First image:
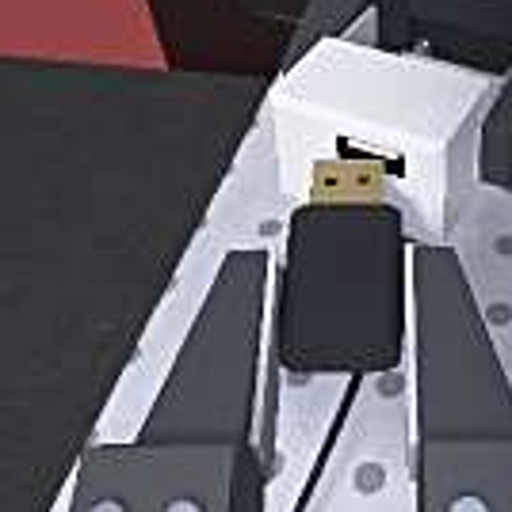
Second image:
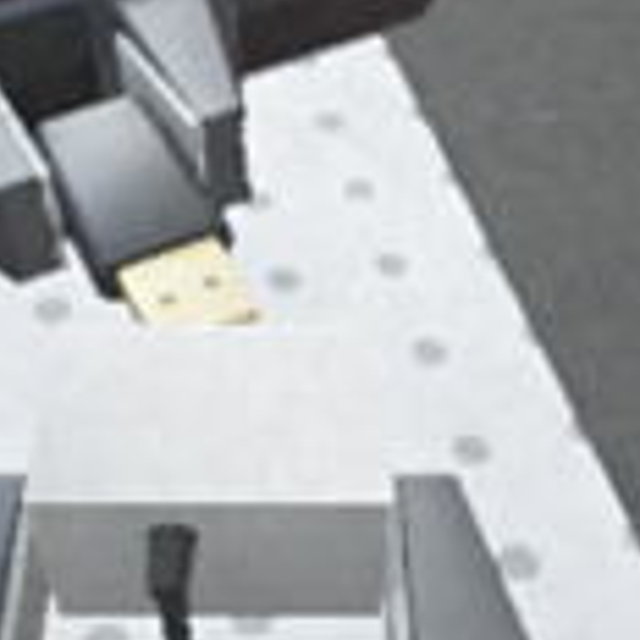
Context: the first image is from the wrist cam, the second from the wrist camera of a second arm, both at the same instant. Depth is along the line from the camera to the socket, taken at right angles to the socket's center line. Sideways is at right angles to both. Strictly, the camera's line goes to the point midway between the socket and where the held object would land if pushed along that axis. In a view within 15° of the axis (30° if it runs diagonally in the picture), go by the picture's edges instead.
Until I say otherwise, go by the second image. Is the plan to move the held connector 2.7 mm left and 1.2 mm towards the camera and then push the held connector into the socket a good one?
Not yet. Swing the held connector's tail end 26.6 deg right and 3.7 deg towards the camera, pivoting on its tip. Then make that move, and push it straight in.

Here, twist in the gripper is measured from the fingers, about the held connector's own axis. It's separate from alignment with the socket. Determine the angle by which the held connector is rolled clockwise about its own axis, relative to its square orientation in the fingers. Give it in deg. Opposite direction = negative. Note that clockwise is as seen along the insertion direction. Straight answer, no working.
0.0

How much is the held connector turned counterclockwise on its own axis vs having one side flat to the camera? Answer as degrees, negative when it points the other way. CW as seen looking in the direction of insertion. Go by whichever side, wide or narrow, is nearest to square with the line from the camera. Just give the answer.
+15.1
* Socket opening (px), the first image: [370, 156]
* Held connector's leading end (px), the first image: [349, 167]
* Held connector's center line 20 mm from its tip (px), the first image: [344, 256]
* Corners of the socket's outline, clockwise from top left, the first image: [337, 134], [402, 155], [402, 177], [339, 156]
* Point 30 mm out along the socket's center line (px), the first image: [273, 277]
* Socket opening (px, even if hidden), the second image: [184, 353]
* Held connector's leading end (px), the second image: [210, 340]
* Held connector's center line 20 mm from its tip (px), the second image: [142, 220]
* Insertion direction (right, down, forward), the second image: [0.00, 0.72, -0.69]
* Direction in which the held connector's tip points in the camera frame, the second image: [0.45, 0.63, -0.63]
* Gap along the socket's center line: 2.8 mm
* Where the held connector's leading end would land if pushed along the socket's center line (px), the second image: [209, 361]
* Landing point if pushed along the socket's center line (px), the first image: [357, 158]
